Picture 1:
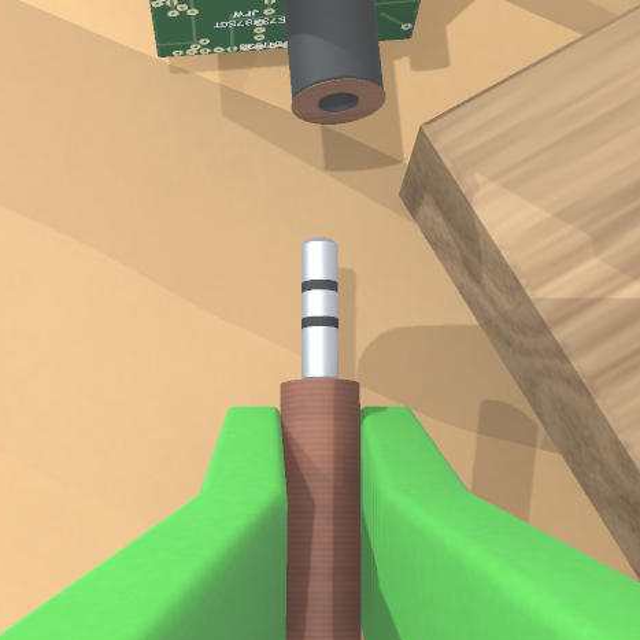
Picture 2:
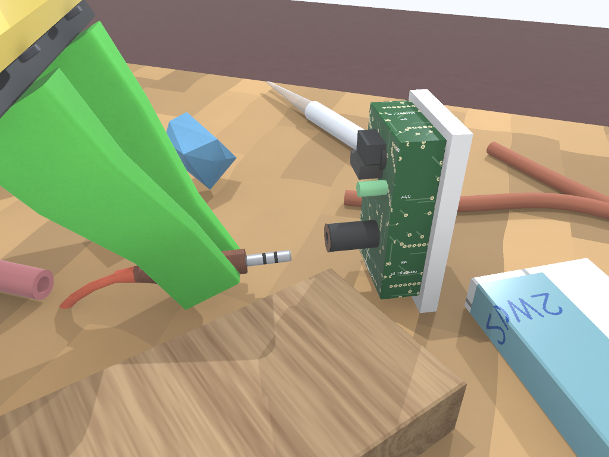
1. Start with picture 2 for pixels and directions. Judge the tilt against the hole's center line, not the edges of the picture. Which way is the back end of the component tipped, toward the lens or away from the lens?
Away from the lens
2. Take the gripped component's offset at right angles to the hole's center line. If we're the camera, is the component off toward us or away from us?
away from us
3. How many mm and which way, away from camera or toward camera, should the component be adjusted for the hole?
6 mm toward the camera.
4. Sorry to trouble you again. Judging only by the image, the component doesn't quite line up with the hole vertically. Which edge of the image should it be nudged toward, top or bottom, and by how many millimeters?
Top, 4 mm
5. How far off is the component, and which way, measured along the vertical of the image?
4 mm toward the bottom
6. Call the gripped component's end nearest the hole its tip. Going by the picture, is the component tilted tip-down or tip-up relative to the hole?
tip-up
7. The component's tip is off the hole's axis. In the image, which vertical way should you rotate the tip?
Down
